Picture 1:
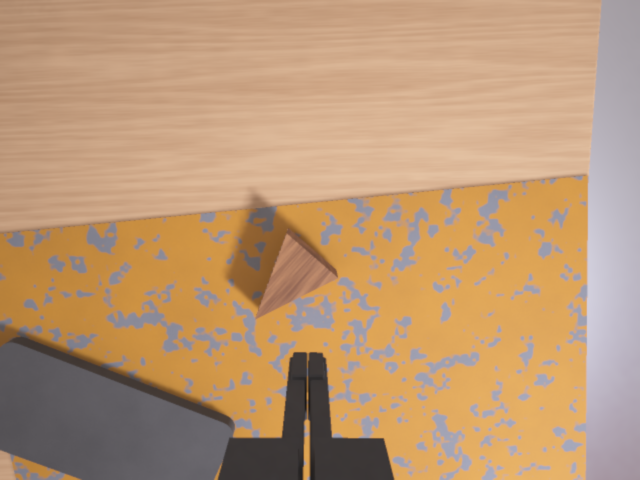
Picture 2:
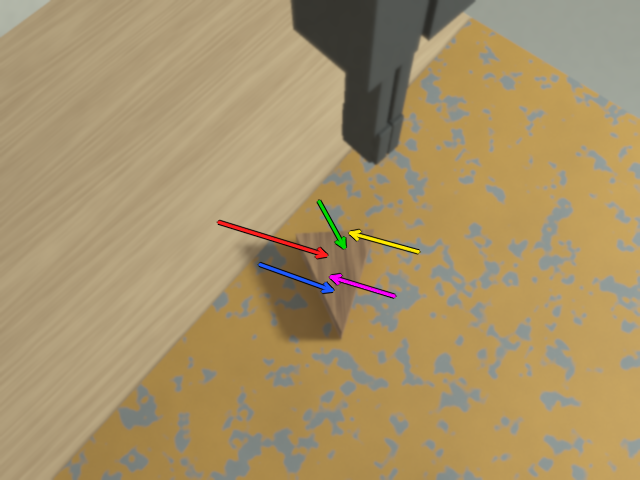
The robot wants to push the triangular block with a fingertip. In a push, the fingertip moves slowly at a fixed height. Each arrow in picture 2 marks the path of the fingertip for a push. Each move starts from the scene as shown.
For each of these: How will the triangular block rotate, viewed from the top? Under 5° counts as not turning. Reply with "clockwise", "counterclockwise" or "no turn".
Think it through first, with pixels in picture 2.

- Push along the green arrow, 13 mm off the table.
Center of mass: (336, 269)
Path: (319, 201) to (344, 247)
Looking along the push, its line passes 8 mm left of the center of mass.
Pushing on the left turns it clockwise.
Answer: clockwise

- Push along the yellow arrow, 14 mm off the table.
Center of mass: (336, 269)
Path: (418, 251) to (350, 233)
Looking along the push, its line passes 19 mm right of the center of mass.
Pushing on the right turns it counterclockwise.
Answer: counterclockwise

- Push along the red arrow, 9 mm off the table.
Center of mass: (336, 269)
Path: (219, 222) to (325, 255)
Looking along the push, its line passes 6 mm left of the center of mass.
Pushing on the left turns it clockwise.
Answer: clockwise
